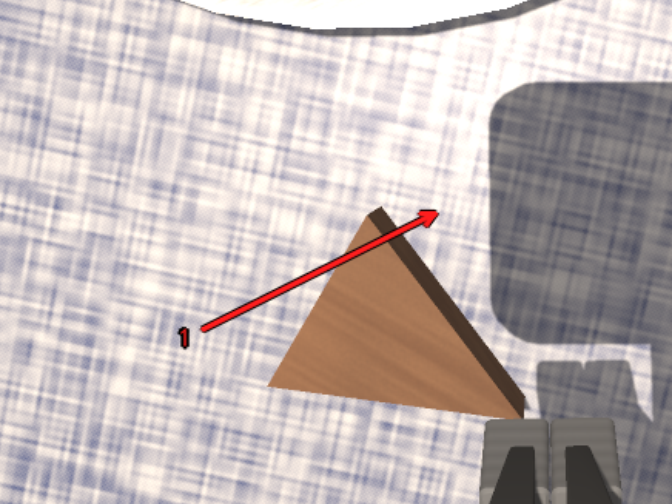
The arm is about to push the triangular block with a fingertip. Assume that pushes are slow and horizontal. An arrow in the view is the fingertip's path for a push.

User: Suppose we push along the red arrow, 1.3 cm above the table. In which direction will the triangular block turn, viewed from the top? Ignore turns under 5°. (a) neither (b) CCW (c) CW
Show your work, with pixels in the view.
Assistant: The push goes from [203, 329] to [434, 213].
In the view, it goes mostly right.
The center of mass is at [392, 331]. Projected to the push's height, it's at [390, 335].
The push's line passes above the center of mass.
Pushing right, above the center of mass, turns it clockwise.
Answer: c
